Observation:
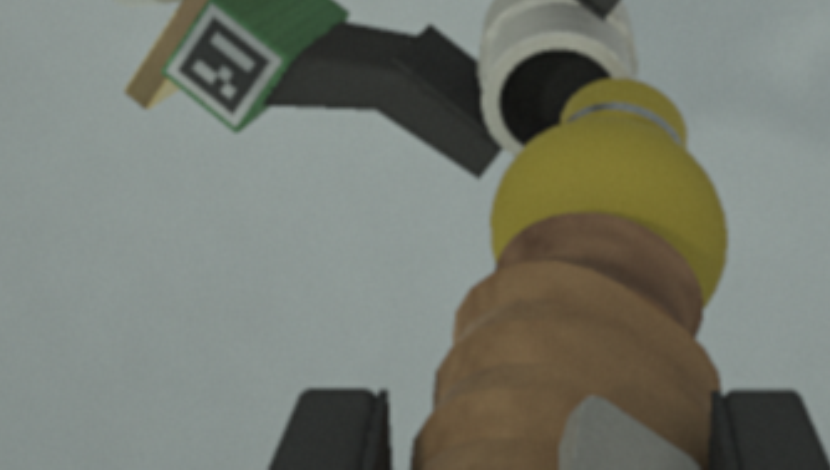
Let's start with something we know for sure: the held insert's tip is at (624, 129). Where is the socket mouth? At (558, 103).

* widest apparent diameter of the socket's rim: 121 px
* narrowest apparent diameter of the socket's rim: 108 px
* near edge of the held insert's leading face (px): (619, 78)
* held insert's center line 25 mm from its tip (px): (603, 253)
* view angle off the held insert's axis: 36 degrees
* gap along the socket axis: 8.3 mm
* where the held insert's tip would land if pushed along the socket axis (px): (620, 101)
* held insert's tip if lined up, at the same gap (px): (559, 132)

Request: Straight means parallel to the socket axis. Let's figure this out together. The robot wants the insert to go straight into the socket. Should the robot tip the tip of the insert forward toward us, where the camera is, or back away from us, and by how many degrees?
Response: Back away from us, 5 degrees.

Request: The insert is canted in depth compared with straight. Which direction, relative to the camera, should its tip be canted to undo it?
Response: Away from the camera

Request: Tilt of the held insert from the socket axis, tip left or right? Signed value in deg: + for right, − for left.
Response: 10

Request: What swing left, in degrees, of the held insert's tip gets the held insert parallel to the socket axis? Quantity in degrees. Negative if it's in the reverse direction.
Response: 10
